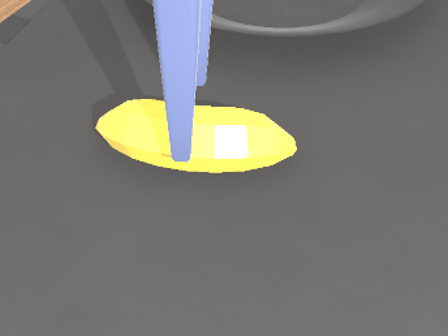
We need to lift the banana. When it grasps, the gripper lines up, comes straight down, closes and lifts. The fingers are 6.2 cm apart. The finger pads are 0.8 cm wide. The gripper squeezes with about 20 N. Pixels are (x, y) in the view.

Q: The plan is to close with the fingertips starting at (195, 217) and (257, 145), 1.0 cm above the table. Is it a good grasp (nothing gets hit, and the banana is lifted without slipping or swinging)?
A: No
